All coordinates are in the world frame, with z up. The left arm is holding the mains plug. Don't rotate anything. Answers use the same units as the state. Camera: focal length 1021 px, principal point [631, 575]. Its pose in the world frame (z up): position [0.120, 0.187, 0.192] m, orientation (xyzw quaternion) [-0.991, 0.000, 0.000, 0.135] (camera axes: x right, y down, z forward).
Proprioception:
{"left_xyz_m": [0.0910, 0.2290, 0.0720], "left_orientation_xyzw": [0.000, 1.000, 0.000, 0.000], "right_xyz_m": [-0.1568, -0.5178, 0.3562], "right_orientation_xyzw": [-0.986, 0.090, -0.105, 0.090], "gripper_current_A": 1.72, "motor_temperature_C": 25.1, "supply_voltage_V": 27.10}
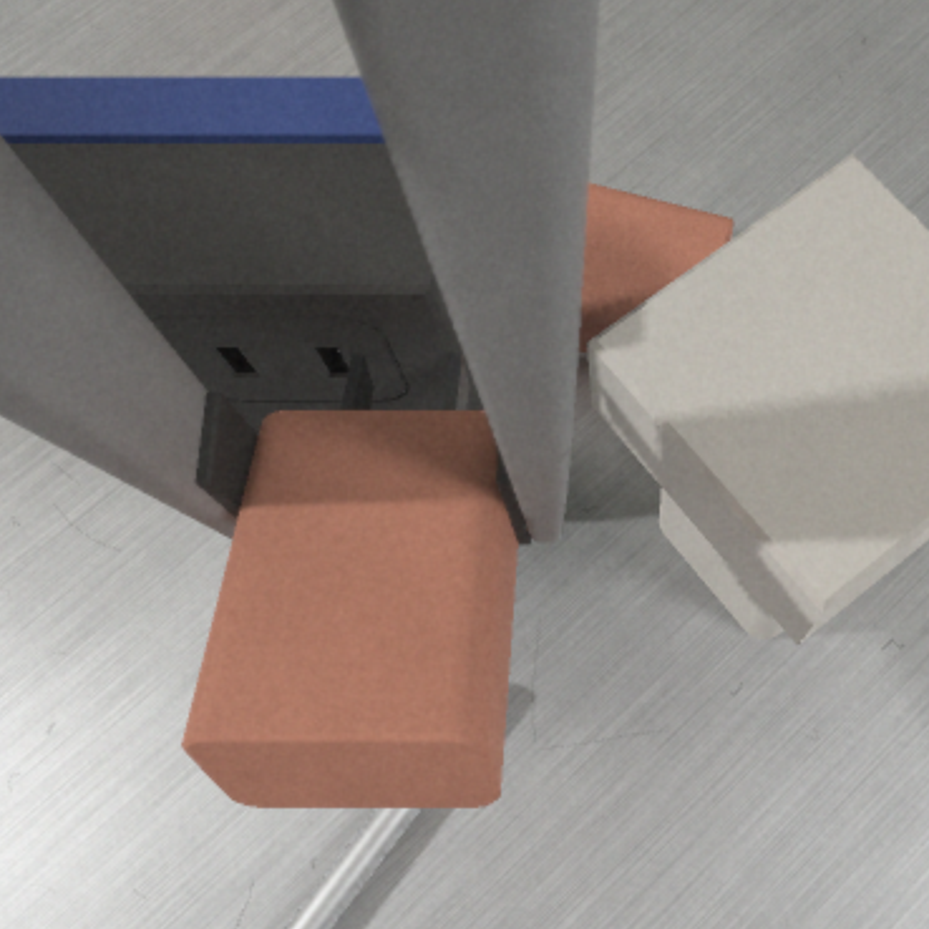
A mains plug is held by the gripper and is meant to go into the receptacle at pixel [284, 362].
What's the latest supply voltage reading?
27.10 V
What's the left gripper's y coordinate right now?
0.2290 m
